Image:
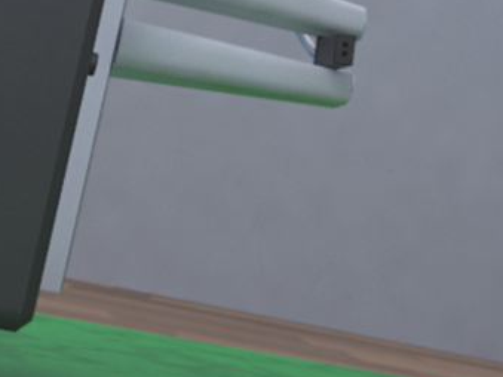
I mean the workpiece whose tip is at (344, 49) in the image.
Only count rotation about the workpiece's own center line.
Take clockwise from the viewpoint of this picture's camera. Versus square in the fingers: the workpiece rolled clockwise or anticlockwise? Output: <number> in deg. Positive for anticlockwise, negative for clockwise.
+5
